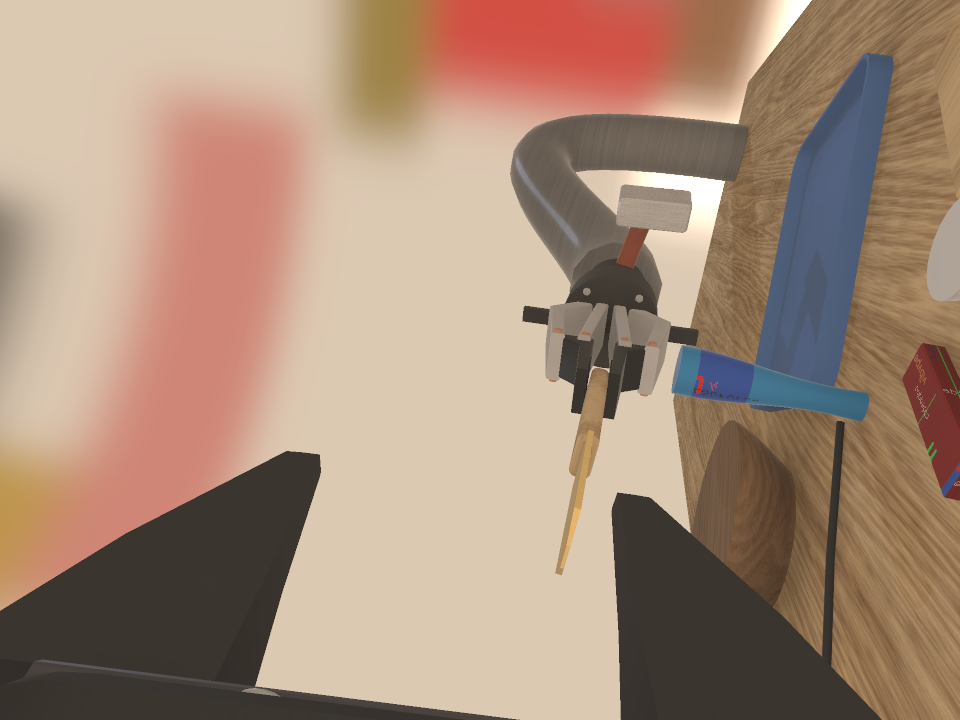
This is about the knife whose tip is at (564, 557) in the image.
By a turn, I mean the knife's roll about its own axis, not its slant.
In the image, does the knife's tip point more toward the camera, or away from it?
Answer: toward

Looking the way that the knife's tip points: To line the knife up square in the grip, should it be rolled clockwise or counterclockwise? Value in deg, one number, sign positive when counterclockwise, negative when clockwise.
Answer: -7
